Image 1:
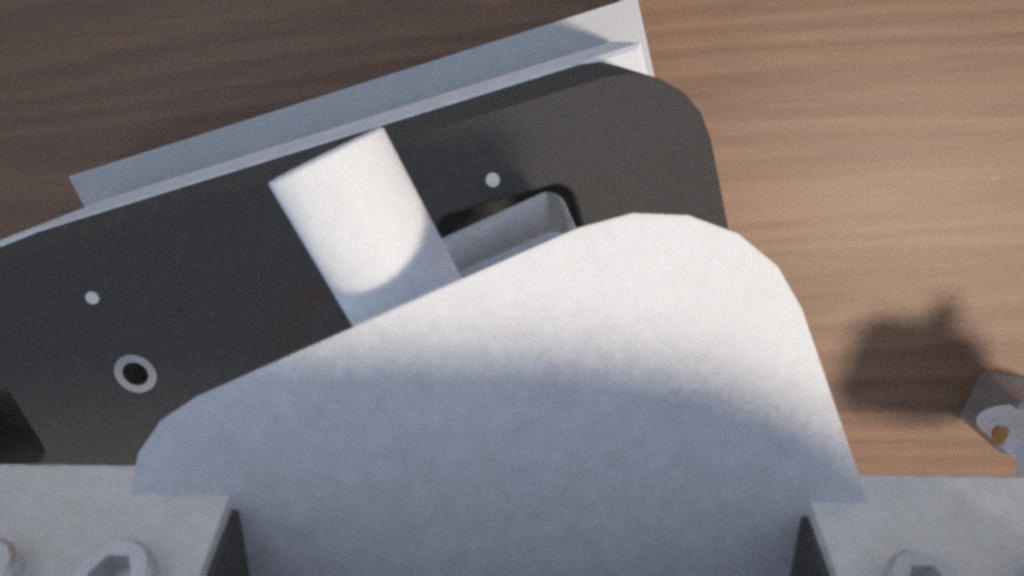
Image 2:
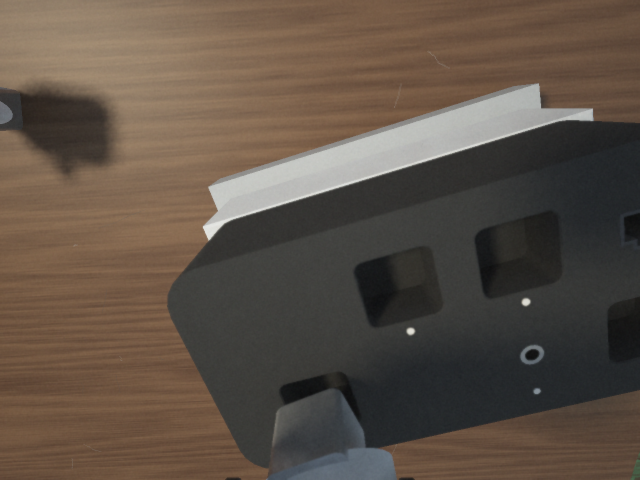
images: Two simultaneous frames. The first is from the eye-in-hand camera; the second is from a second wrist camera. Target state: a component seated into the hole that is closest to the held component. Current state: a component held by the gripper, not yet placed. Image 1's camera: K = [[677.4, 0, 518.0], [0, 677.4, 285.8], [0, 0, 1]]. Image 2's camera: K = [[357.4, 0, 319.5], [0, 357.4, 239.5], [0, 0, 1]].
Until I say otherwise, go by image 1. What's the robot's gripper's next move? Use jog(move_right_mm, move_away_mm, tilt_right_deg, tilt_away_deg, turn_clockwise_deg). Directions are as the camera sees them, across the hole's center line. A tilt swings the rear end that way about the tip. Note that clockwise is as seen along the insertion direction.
jog(-0.1, 0.1, 0, 0, 8)
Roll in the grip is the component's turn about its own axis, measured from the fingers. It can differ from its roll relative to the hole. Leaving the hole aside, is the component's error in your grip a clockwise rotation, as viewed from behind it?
No
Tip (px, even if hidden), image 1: (520, 278)
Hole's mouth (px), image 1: (519, 266)
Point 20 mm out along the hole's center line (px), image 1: (518, 317)
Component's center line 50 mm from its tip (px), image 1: (516, 502)
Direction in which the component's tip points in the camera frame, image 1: [0.01, -0.35, 0.94]
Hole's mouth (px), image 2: (321, 405)
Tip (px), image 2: (320, 420)
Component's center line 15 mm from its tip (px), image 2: (320, 467)
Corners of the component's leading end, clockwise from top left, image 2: (276, 408), (336, 385), (363, 432), (305, 452)
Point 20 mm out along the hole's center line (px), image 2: (321, 464)
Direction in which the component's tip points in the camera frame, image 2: [0.00, -0.35, 0.94]
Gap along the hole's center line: 5.7 mm
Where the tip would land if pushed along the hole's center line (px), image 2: (320, 405)
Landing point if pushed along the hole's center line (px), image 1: (520, 265)
